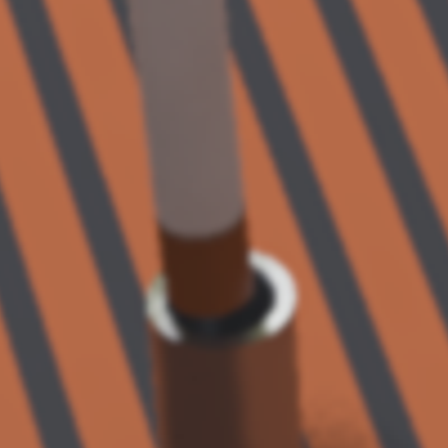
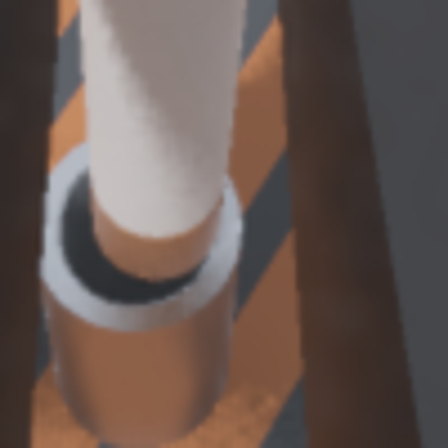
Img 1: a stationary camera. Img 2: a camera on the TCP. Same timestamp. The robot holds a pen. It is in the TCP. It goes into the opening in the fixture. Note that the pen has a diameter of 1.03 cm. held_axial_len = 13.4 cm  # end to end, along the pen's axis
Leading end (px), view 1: (209, 292)
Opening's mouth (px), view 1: (220, 297)
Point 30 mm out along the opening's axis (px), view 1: (206, 101)
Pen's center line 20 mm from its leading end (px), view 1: (194, 161)
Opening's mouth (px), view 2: (137, 226)
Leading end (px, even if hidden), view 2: (157, 218)
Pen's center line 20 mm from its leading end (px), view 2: (159, 141)
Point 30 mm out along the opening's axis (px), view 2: (132, 93)
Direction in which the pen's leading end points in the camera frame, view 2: [-0.07, 0.50, 0.87]
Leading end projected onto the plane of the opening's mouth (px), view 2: (157, 226)
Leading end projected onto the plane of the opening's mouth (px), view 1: (210, 305)

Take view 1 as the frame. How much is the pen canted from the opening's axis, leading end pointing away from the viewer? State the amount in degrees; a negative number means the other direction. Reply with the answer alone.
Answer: -1

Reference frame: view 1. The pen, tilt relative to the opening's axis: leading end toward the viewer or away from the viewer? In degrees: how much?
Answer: Toward, 1°

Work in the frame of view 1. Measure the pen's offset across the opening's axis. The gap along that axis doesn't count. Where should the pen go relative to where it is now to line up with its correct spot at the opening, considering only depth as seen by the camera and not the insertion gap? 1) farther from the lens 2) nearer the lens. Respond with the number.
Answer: 1

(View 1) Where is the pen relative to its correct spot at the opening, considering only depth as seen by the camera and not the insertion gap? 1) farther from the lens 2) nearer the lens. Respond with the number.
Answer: 2

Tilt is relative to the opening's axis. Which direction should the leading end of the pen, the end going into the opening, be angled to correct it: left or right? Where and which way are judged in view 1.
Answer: left

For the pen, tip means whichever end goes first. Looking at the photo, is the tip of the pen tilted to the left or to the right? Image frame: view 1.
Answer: To the right.
